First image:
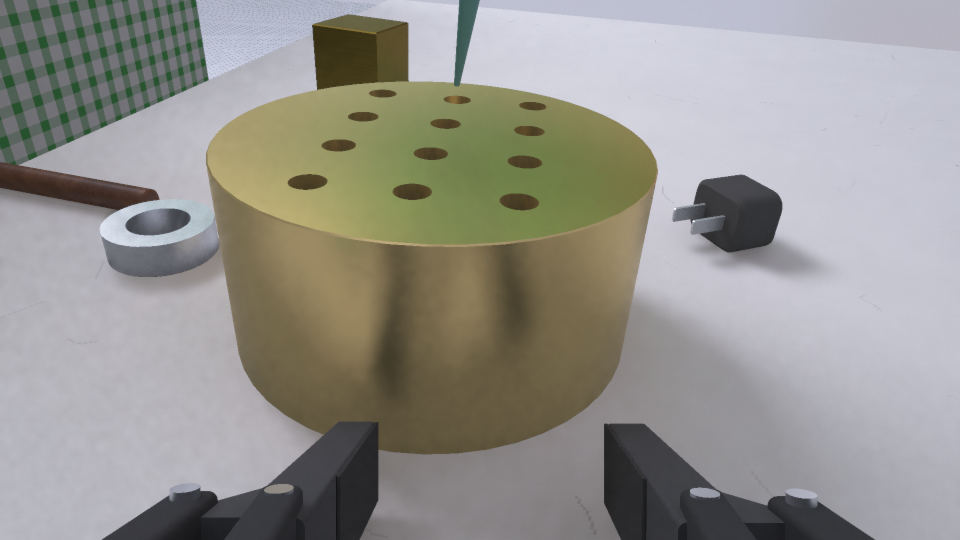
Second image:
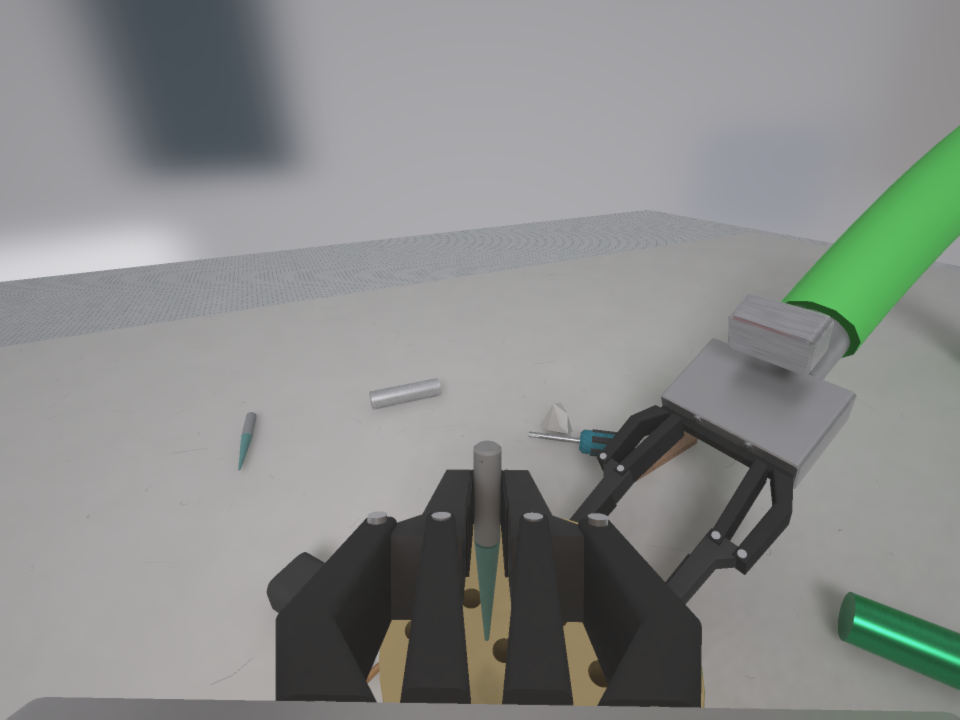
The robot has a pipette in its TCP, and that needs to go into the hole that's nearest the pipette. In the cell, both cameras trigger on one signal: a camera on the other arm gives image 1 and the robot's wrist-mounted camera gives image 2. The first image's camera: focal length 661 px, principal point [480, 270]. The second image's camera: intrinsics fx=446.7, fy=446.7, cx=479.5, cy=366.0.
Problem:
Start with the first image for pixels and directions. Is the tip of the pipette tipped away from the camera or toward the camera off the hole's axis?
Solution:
Away

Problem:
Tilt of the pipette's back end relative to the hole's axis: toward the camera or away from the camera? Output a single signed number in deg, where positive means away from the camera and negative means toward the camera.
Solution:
-6.5

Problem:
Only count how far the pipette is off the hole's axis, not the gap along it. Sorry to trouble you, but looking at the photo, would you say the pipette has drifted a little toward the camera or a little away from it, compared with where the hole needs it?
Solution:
away

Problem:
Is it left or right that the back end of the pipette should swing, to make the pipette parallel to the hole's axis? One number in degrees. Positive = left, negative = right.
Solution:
6.3

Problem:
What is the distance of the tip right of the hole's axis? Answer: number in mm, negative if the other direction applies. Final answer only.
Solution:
3.3

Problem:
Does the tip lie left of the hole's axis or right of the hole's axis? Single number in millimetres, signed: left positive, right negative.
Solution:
-3.3
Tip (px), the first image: [456, 85]
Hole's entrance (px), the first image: [445, 123]
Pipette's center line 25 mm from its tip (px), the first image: [468, 8]
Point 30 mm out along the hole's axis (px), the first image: [447, 29]
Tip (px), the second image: [486, 638]
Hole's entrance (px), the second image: [504, 650]
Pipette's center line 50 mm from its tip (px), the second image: [487, 537]
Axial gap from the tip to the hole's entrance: 11.0 mm
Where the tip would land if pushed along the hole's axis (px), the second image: [487, 654]
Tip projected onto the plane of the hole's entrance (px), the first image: [455, 117]
